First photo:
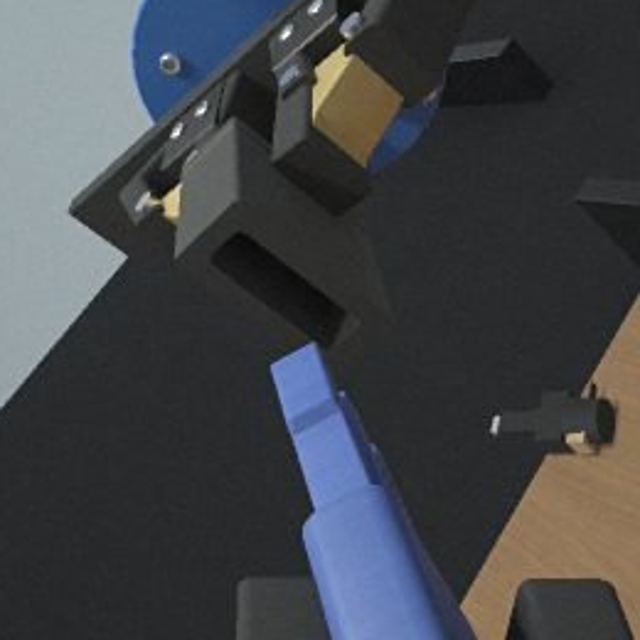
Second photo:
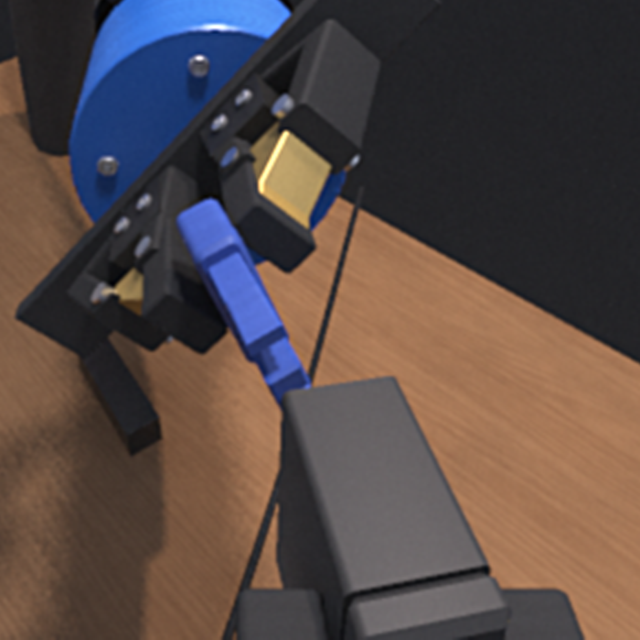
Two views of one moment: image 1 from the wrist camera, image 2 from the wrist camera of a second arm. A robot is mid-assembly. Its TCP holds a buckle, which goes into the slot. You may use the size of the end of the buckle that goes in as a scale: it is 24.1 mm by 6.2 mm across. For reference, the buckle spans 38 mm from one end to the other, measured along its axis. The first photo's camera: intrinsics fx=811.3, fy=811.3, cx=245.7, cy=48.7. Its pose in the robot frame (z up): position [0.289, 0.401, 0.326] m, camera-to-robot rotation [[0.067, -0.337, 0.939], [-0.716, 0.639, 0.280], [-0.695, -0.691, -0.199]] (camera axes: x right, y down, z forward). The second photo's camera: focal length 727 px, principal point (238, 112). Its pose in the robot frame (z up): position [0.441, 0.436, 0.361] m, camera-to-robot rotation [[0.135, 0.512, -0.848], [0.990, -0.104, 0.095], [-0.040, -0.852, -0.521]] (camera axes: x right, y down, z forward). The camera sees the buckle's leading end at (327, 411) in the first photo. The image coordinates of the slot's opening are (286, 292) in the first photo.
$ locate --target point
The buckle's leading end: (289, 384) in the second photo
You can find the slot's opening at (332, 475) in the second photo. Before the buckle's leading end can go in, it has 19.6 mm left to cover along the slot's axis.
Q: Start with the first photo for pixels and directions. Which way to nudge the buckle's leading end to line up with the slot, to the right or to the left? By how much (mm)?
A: 3.3 mm left

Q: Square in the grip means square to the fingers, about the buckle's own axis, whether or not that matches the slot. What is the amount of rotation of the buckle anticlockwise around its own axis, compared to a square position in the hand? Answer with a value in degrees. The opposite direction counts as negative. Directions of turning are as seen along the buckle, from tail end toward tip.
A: 26

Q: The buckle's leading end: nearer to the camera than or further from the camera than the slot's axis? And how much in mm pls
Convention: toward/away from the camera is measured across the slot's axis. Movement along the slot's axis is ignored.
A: 3.3 mm further

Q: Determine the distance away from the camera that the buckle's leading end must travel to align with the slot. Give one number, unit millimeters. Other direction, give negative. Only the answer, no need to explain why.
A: -3.3

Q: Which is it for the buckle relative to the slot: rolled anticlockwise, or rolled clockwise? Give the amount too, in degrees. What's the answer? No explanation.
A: 22° clockwise

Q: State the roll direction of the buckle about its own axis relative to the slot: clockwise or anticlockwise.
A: clockwise

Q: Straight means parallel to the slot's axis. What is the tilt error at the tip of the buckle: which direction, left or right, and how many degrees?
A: Left, 9°
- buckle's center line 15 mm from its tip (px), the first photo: (367, 517)
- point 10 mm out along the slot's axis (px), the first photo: (291, 340)
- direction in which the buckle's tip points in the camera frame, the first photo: [-0.19, -0.34, 0.92]
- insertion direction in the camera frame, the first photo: [-0.03, -0.36, 0.93]
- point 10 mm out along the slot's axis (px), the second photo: (310, 412)
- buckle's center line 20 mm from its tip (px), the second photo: (248, 310)
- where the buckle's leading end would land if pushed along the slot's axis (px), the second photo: (327, 500)
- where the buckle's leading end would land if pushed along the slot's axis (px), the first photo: (311, 307)

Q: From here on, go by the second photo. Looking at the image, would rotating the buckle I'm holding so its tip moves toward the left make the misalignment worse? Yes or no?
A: No
